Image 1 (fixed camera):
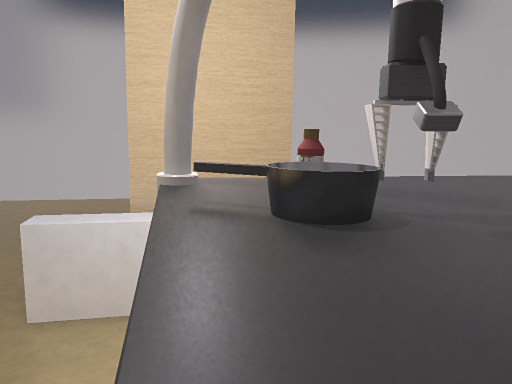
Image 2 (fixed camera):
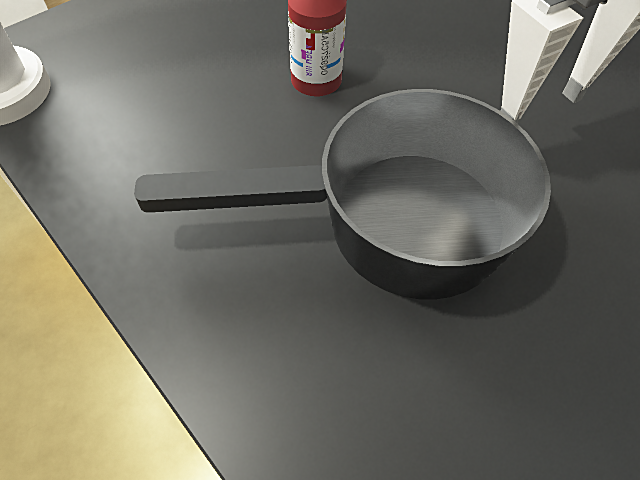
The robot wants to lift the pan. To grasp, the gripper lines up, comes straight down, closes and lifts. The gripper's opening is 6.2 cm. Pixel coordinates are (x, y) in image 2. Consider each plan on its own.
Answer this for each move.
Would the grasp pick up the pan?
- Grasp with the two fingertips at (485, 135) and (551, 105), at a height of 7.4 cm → No
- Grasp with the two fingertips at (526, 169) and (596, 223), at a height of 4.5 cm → No
